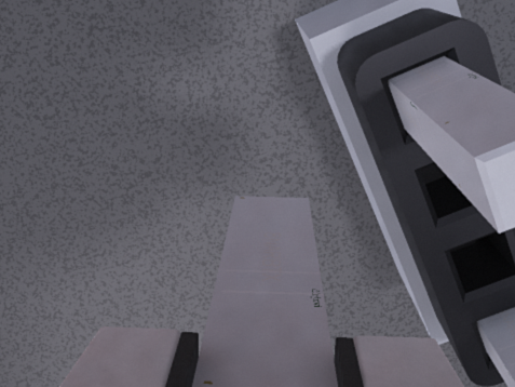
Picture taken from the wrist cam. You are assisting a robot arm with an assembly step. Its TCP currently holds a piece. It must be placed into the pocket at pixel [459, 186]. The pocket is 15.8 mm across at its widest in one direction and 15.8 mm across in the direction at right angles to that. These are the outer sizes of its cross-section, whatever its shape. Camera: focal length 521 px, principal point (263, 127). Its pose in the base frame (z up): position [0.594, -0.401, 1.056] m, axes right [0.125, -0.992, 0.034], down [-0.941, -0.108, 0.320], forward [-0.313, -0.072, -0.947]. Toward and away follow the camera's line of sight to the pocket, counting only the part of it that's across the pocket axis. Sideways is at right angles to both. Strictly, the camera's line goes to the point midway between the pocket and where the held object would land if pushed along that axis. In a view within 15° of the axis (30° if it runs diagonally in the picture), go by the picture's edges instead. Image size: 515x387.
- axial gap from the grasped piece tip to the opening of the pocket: 28.1 mm
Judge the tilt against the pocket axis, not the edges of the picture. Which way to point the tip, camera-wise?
Toward the camera.
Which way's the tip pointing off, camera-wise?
Away from the camera.
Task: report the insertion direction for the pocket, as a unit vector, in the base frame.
[0.00, 0.00, -1.00]
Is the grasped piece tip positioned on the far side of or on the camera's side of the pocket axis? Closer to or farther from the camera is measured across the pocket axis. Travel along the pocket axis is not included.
camera's side
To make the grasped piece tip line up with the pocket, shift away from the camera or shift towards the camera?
away
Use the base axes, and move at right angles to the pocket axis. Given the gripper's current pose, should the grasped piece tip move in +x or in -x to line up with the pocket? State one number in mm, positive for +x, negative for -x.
2.1
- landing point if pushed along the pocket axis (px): (265, 174)
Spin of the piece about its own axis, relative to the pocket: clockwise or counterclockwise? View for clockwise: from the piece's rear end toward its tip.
clockwise
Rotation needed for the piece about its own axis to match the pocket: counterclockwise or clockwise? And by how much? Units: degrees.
counterclockwise, 25 deg
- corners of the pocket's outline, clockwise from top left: (421, 172), (480, 149), (496, 199), (439, 221)
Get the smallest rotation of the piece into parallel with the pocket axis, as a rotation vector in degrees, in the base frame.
[4, -5, 0]
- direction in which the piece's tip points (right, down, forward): [0.03, -0.23, 0.97]
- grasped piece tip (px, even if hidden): (271, 229)
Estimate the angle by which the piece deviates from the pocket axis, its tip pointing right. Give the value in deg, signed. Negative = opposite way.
1
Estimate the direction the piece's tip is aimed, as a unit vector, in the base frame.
[-0.09, -0.07, -0.99]
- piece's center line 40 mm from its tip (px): (266, 355)
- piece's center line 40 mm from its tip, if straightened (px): (285, 378)
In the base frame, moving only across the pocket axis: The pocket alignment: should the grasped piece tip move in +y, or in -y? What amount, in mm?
-y, 51.3 mm
